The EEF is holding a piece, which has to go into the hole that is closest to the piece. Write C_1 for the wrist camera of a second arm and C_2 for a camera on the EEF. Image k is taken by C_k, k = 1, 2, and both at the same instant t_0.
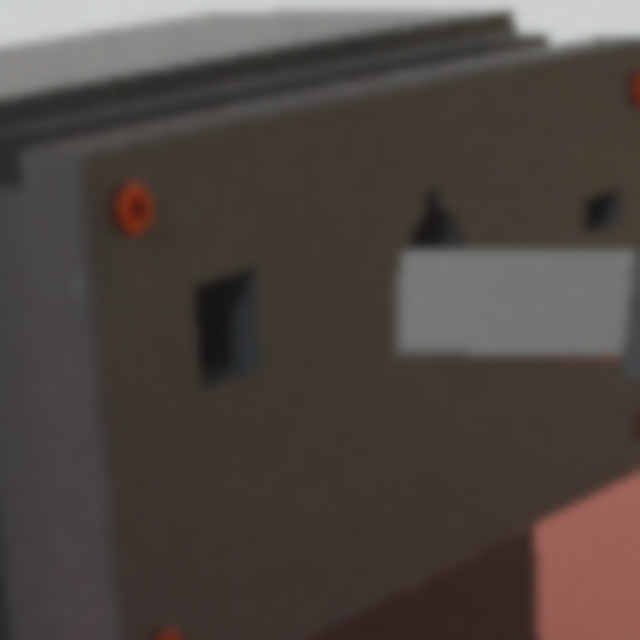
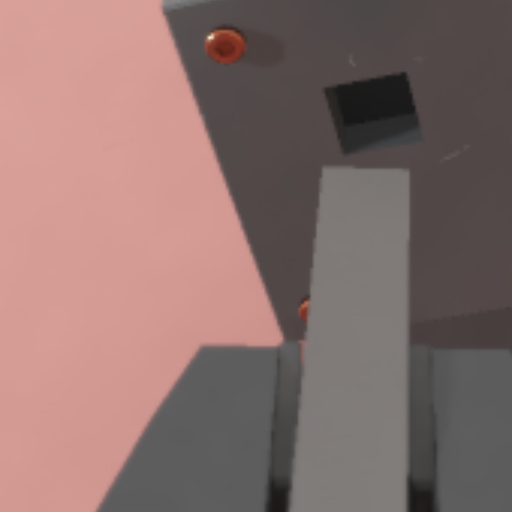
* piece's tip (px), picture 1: (425, 305)
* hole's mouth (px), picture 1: (228, 328)
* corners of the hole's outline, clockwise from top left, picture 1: (193, 285), (255, 266), (262, 369), (200, 390)
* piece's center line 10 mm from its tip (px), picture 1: (534, 306)
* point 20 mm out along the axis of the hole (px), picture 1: (430, 341)
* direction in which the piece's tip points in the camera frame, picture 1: [-0.84, -0.10, 0.53]
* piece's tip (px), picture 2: (365, 204)
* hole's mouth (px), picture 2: (374, 114)
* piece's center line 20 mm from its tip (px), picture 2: (358, 339)
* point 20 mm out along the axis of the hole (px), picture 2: (372, 229)
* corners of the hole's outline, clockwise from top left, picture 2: (322, 87), (406, 71), (424, 140), (343, 155)
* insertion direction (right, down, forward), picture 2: [0.01, -0.67, 0.74]
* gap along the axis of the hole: 1.97 cm
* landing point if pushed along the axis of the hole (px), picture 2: (367, 91)
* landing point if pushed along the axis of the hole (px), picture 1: (226, 293)

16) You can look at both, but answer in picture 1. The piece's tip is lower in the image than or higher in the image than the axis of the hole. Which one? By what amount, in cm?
higher, 0.29 cm

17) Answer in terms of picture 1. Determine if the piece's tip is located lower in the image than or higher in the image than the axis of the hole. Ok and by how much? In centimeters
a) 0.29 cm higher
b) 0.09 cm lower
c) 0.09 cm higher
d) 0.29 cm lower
a

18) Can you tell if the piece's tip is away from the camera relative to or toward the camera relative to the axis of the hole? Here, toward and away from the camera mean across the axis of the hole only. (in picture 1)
toward

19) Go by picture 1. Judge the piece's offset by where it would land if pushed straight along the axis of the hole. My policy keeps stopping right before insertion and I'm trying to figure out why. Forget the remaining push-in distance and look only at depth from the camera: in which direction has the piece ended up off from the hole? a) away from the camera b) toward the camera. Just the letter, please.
b

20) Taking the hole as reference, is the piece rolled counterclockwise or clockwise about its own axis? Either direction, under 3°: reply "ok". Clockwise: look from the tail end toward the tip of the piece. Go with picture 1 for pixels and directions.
clockwise

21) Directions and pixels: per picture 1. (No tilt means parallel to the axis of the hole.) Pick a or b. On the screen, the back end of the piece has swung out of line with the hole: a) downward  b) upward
b

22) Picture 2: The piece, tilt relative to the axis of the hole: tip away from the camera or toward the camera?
away

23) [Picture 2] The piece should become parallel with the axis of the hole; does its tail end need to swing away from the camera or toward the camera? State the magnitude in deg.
away, 3°

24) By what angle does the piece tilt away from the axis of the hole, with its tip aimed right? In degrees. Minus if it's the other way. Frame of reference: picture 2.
1
